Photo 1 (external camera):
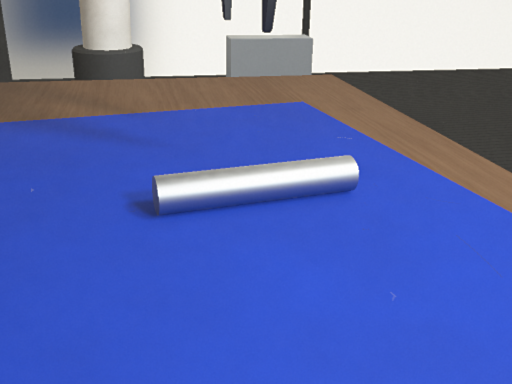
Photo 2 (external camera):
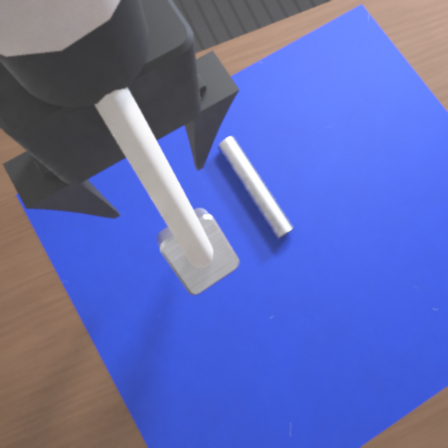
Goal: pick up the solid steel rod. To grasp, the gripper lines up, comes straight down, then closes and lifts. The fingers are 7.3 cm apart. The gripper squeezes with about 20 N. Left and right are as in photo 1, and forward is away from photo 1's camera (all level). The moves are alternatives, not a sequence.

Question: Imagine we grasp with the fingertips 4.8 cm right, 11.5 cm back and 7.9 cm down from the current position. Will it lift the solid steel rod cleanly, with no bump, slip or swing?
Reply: No.

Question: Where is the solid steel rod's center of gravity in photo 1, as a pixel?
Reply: (258, 183)

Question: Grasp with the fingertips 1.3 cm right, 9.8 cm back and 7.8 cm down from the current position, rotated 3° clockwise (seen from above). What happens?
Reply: It's held firmly, and lifts cleanly.

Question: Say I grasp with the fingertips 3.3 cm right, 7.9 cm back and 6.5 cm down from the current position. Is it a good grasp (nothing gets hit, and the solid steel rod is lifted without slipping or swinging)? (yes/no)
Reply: no

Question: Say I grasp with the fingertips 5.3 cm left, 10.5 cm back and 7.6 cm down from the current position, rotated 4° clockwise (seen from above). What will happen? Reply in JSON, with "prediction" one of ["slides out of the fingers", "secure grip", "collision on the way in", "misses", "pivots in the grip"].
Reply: {"prediction": "misses"}

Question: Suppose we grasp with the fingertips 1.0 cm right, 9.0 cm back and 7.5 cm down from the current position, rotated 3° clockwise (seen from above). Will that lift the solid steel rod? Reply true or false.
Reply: true

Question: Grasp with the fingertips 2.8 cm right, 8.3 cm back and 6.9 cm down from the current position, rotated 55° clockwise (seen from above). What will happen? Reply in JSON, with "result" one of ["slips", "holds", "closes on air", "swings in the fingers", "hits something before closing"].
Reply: {"result": "slips"}

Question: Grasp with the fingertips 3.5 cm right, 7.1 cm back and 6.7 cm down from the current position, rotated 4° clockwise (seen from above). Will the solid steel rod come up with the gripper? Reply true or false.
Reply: false

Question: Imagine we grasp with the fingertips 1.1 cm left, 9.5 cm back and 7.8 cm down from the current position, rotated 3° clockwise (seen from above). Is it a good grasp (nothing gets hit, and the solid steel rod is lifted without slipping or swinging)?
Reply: Yes.

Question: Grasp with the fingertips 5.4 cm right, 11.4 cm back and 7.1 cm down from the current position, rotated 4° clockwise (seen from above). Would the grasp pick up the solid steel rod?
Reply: No

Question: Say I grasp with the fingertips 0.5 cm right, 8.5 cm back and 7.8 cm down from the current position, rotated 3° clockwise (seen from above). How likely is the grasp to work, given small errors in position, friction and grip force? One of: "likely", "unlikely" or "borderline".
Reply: likely

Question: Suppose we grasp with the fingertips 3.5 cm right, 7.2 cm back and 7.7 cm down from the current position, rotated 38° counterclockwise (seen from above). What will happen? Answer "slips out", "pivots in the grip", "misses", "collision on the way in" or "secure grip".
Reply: pivots in the grip
